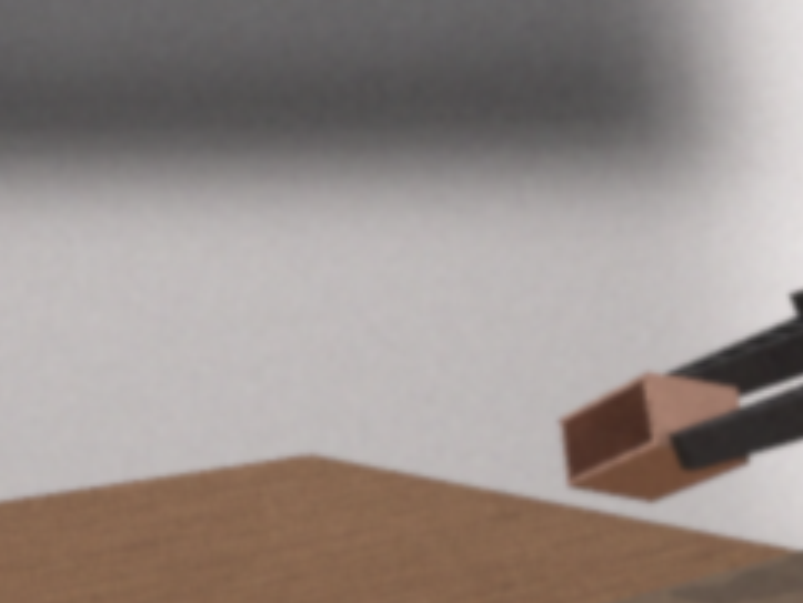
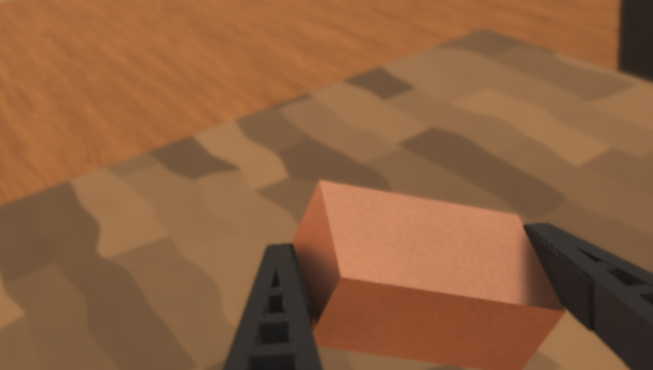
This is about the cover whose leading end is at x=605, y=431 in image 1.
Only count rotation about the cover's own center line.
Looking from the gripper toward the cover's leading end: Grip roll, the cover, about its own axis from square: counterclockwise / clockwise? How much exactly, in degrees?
clockwise, 19°
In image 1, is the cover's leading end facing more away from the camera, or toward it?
toward
